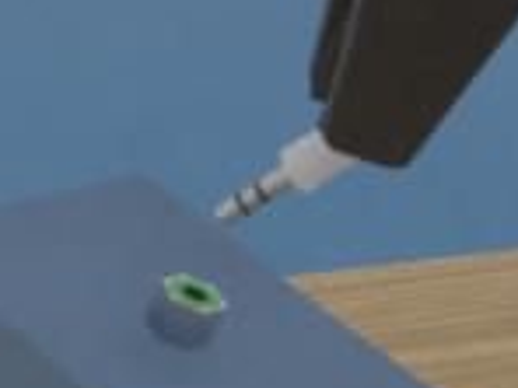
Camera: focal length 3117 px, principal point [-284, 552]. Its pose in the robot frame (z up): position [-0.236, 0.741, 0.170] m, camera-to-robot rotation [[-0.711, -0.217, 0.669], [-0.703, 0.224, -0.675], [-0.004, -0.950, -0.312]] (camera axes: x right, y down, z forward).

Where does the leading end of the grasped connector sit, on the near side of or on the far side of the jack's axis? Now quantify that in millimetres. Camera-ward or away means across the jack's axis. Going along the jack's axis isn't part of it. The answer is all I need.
far side, 3.0 mm
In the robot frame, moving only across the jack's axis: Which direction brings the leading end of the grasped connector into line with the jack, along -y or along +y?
+y
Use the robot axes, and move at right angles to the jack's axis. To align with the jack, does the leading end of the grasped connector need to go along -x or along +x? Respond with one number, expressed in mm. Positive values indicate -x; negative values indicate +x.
+2.3
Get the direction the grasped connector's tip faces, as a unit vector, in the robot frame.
[0.78, 0.21, -0.59]
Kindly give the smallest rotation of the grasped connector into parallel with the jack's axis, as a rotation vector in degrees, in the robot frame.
[-11, 28, -5]
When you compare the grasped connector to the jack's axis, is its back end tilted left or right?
right
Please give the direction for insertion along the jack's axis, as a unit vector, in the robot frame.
[0.41, 0.00, -0.91]
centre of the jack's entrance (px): [194, 293]
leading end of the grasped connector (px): [219, 218]
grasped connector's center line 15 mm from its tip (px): [301, 167]
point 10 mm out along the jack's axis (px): [219, 237]
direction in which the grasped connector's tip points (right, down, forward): [-0.70, 0.44, 0.57]
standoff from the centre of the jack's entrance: 11.4 mm
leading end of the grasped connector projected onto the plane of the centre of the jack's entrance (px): [190, 282]
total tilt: 31 degrees
